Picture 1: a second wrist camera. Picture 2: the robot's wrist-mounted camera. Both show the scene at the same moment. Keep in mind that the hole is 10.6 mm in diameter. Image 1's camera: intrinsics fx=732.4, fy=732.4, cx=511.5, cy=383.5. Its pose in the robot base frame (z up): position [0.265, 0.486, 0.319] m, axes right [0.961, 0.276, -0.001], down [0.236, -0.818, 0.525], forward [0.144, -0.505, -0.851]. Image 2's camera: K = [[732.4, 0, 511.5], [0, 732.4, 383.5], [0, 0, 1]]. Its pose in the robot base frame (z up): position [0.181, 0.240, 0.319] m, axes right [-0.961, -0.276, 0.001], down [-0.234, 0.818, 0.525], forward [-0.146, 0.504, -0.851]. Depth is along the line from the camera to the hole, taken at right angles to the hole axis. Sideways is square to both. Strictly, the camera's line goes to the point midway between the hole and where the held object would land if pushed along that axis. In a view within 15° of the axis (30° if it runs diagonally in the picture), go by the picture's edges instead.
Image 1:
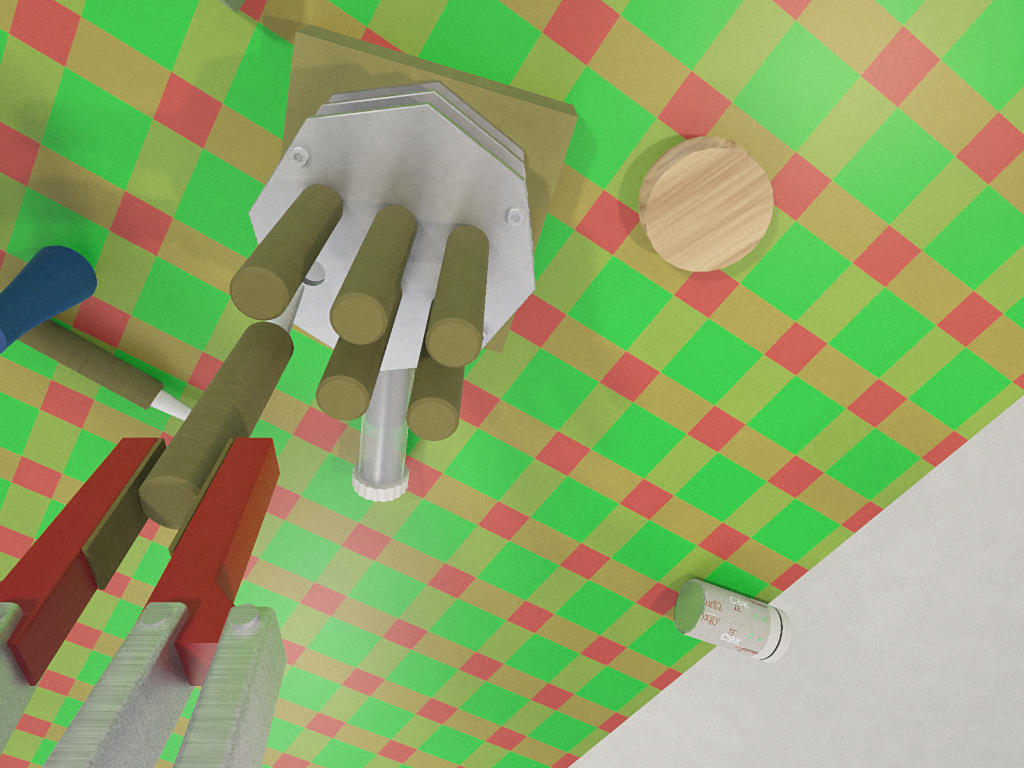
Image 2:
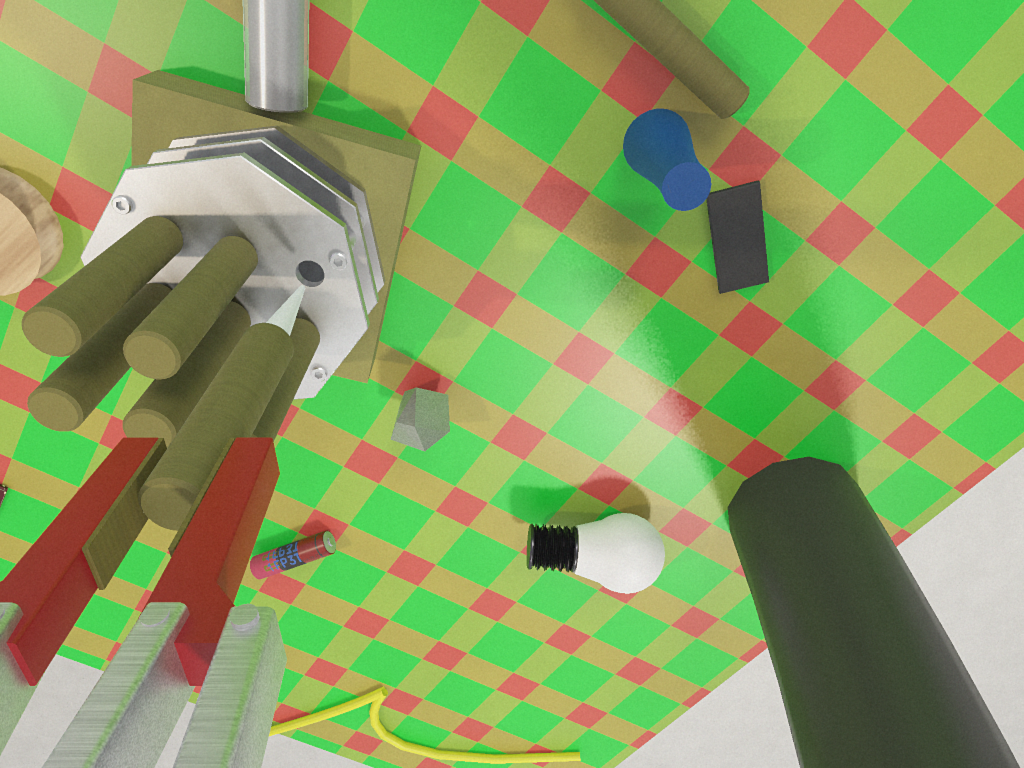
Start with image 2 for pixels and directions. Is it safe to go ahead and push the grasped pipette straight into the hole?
Yes. It's lined up and straight, so guide it straight in.
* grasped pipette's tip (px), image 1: (302, 286)
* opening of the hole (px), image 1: (311, 272)
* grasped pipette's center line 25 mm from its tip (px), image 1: (283, 318)
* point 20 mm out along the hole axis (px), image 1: (297, 295)
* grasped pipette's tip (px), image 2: (302, 287)
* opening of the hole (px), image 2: (310, 273)
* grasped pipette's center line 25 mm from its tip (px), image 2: (283, 319)
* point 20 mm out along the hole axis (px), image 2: (296, 296)
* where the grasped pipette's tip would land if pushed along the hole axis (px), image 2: (310, 273)
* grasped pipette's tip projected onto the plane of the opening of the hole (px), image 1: (310, 272)
